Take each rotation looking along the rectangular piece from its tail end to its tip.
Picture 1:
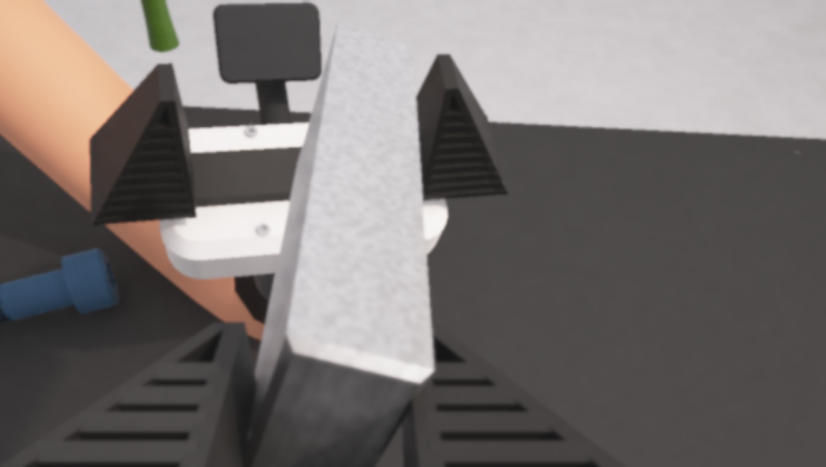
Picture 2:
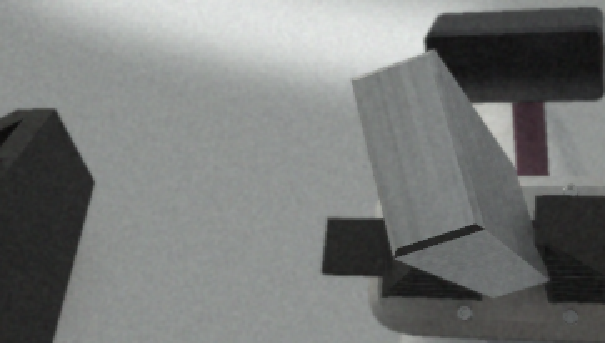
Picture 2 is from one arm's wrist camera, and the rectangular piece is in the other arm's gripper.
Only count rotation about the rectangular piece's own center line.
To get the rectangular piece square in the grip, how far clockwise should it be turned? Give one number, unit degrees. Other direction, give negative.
-18

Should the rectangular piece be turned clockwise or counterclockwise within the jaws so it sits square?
counterclockwise
